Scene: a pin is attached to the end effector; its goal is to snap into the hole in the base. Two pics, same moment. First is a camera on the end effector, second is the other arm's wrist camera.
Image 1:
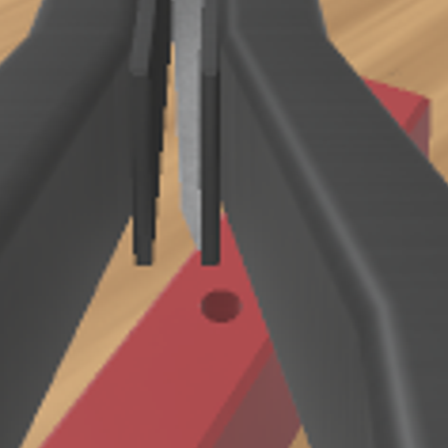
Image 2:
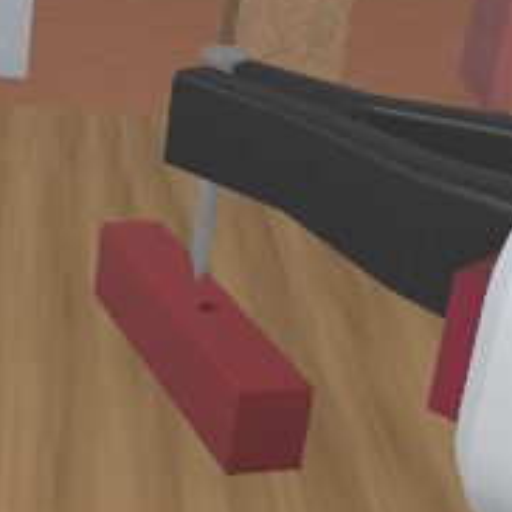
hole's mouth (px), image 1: [221, 306]
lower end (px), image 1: [199, 249]
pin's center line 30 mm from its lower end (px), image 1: [191, 20]
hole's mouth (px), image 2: [209, 307]
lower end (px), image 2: [198, 281]
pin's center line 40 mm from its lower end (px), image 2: [219, 96]
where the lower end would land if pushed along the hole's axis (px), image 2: [194, 307]
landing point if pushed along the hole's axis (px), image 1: [200, 292]

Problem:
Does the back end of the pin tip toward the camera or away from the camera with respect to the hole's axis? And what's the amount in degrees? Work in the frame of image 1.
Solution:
0°

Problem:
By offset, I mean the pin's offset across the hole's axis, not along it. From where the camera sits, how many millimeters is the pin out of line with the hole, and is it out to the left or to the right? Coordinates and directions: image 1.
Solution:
2.5 mm, to the left

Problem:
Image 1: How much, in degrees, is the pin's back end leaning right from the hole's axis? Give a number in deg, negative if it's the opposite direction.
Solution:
-1

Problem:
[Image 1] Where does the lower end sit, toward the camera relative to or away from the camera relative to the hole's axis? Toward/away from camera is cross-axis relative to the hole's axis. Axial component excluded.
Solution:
away

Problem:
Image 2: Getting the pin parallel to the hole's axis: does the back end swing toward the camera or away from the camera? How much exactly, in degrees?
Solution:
away, 1°
